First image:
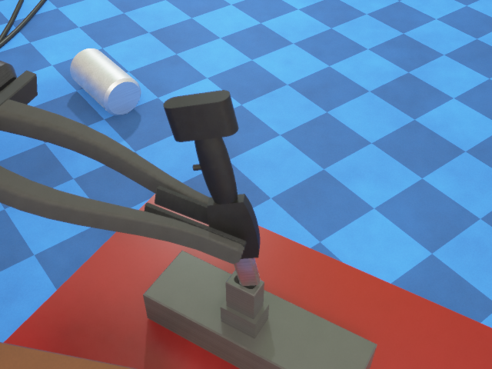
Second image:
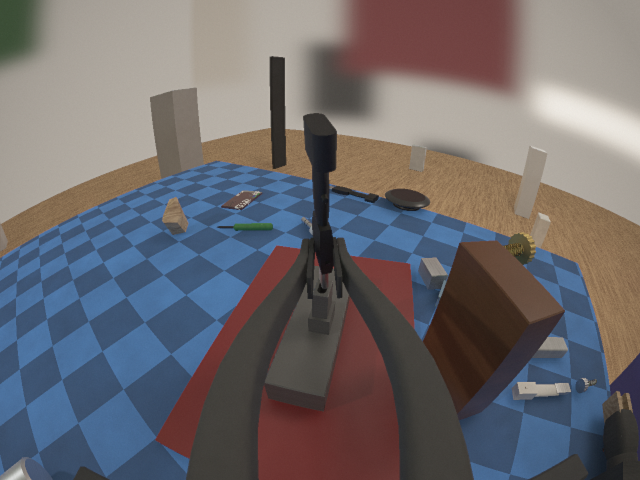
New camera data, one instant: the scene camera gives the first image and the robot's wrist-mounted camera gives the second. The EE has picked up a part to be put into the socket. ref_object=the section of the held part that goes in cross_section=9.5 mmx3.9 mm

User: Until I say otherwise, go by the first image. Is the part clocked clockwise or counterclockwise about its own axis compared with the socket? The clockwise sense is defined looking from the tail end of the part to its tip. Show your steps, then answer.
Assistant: Across its tip, its midline runs from (240, 283) to (260, 281)
Matched to the socket, that would run from (242, 279) to (259, 285)
So it's rolled about 25° counterclockwise
Answer: Counterclockwise

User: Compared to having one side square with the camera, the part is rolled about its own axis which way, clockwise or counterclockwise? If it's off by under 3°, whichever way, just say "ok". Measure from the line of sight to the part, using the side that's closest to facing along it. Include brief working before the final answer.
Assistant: Across its tip, its midline runs from (240, 283) to (260, 281)
Square to the camera, that would run from (240, 285) to (260, 279)
So it's rolled about 18° clockwise
Answer: Clockwise

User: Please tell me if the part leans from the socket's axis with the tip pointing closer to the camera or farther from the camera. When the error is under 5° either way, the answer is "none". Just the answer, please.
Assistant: Closer

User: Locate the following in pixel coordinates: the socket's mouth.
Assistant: (245, 281)

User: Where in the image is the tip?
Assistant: (250, 282)

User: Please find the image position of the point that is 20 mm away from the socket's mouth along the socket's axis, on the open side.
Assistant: (245, 252)

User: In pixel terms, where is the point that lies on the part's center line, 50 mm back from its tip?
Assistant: (224, 193)

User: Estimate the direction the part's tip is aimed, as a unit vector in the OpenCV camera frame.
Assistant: [0.20, 0.78, 0.59]

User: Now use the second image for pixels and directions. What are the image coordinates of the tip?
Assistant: (323, 282)

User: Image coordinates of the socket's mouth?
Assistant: (322, 287)

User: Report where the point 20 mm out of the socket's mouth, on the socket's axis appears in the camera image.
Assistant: (323, 258)

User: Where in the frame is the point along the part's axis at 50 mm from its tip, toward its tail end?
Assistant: (321, 214)

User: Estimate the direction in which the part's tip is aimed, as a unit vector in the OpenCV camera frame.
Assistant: [0.03, 0.70, 0.71]

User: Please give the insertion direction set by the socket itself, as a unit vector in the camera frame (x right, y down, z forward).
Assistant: [-0.01, 0.85, 0.53]

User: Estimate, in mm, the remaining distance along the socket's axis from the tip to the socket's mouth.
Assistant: 1.2 mm

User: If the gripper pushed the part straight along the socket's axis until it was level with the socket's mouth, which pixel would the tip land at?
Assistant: (323, 284)

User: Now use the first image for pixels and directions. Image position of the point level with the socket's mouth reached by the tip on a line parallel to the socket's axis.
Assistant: (250, 284)
